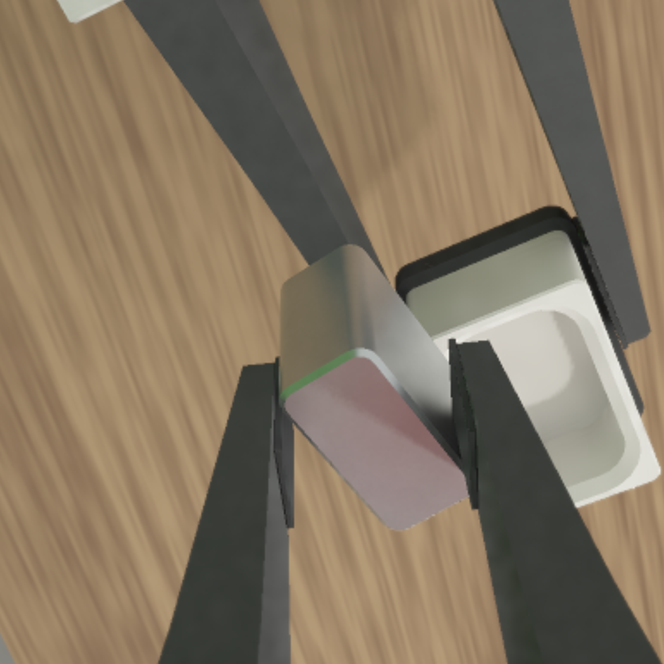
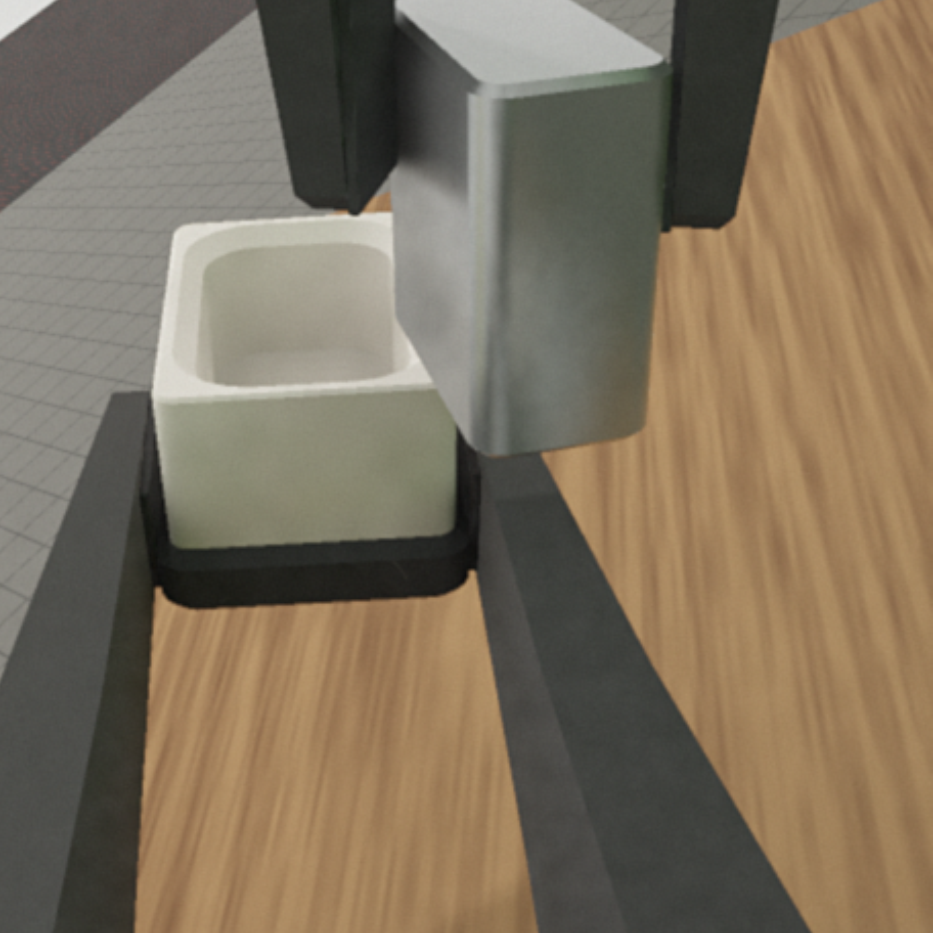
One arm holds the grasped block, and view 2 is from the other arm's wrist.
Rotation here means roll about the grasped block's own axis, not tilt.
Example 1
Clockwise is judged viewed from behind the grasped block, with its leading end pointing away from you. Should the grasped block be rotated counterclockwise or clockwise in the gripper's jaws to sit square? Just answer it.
clockwise

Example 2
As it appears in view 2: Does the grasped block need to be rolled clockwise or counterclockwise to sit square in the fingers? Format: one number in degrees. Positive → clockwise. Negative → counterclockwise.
29

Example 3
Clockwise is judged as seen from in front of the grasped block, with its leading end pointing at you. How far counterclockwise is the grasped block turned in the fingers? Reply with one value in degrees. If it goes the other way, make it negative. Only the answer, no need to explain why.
-29

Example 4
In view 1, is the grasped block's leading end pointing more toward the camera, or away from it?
away

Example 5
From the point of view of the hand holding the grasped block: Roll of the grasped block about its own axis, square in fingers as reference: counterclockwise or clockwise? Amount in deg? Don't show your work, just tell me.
29° counterclockwise
